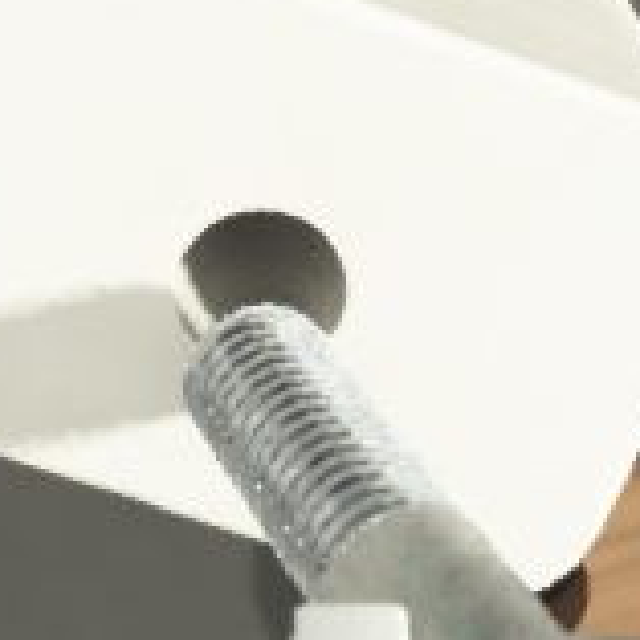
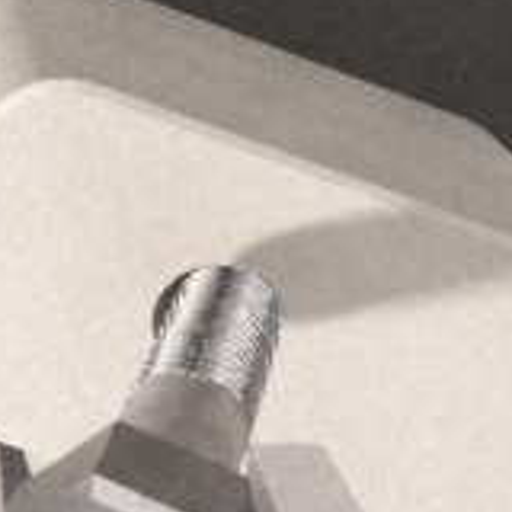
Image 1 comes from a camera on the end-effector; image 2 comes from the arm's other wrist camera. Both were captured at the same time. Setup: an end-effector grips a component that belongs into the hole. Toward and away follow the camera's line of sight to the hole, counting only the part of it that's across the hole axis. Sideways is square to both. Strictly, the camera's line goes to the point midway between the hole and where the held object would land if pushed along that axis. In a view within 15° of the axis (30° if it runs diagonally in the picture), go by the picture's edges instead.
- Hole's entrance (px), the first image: x=261, y=290
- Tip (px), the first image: x=255, y=372
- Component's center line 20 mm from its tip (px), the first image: x=348, y=502
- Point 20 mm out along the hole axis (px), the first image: x=260, y=400
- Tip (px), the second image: x=228, y=312
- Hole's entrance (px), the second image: x=210, y=319
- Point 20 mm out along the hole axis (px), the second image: x=246, y=404
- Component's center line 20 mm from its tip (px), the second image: x=200, y=384
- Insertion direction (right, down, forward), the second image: [0.00, -0.37, 0.93]
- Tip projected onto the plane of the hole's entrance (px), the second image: x=217, y=287
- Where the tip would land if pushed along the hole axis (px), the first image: x=255, y=338
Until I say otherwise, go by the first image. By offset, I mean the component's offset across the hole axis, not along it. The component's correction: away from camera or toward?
Toward the camera.
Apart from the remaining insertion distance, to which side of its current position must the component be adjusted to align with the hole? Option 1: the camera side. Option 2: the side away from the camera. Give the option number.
1
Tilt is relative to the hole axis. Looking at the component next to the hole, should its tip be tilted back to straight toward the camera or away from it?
Its tip should be tilted back away from the camera.
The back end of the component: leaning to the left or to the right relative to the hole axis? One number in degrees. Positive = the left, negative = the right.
-18.8
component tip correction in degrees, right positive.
18.8
